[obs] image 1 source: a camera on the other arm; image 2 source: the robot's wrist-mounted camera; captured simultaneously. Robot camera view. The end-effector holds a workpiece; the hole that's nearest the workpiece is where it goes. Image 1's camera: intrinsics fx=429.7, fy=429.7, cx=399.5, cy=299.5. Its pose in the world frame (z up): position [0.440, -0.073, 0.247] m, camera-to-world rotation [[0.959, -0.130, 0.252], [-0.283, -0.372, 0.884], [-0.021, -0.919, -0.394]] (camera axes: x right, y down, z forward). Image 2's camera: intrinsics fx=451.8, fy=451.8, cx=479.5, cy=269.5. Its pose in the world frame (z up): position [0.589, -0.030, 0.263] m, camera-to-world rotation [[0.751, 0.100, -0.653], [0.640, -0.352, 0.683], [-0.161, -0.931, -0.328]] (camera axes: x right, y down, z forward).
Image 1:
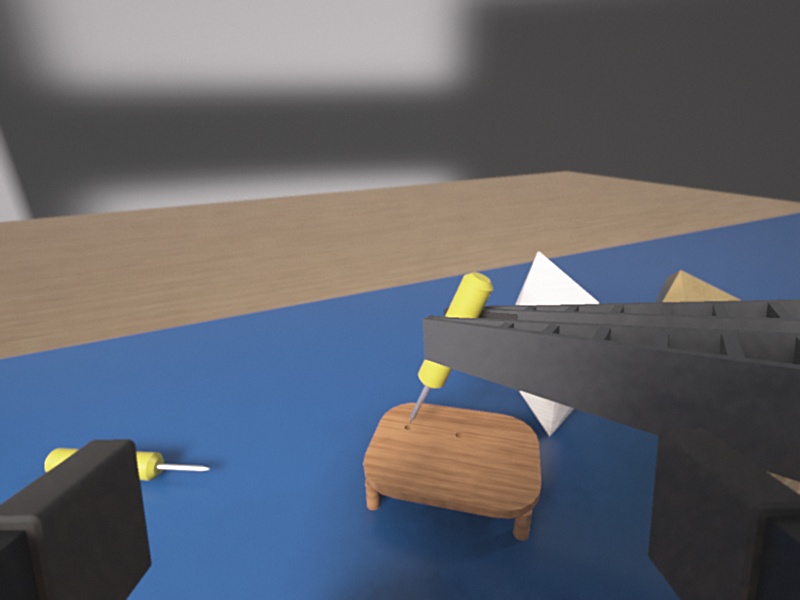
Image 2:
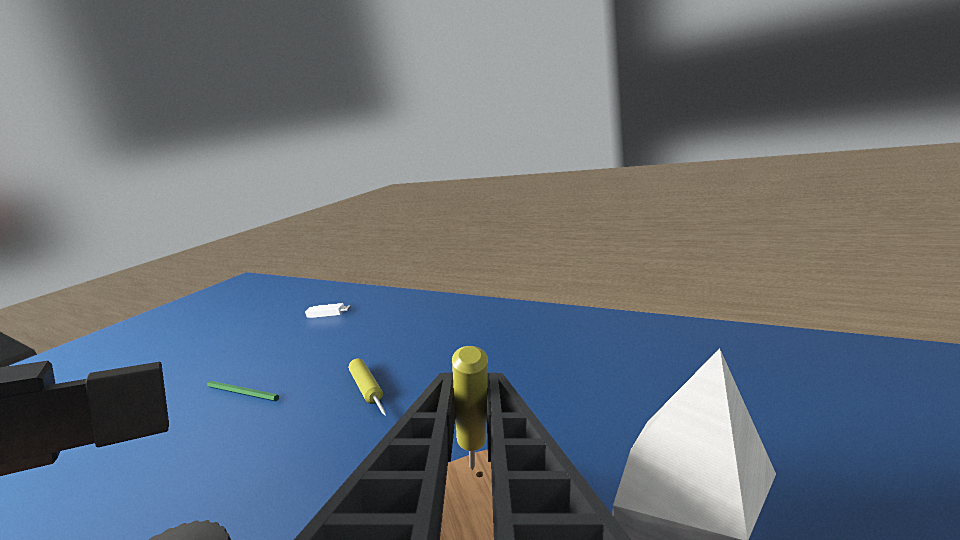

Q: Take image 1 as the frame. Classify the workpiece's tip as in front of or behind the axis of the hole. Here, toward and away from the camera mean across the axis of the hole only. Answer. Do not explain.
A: in front
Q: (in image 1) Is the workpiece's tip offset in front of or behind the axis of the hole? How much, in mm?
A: in front, 3.1 mm
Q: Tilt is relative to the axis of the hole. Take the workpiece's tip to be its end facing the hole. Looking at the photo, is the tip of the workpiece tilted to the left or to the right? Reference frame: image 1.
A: To the left.
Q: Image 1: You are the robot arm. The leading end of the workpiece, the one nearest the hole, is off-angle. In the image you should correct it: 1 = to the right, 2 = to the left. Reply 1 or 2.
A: 1
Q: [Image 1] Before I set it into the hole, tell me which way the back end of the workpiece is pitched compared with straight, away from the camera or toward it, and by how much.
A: Toward the camera by 3°
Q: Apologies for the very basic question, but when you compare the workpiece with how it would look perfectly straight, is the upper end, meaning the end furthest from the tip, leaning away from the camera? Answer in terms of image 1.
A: No
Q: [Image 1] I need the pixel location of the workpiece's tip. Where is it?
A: [409, 422]
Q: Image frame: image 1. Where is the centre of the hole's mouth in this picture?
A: [408, 427]
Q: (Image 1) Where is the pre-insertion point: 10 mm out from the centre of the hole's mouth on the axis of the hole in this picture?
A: [407, 407]
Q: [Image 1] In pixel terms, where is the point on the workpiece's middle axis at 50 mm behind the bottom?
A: [459, 320]
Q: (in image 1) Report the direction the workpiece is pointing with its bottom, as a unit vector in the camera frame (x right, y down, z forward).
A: [-0.34, 0.84, 0.42]
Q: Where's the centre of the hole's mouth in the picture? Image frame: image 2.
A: [480, 474]
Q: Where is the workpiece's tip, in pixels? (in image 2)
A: [472, 469]
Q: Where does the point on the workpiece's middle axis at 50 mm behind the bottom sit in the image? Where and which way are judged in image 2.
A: [470, 391]
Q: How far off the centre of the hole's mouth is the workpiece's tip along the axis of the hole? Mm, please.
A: 4.7 mm
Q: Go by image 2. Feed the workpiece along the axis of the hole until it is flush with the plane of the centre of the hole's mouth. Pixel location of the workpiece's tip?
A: [474, 479]
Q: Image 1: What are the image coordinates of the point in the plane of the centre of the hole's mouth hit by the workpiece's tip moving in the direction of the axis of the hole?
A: [409, 432]
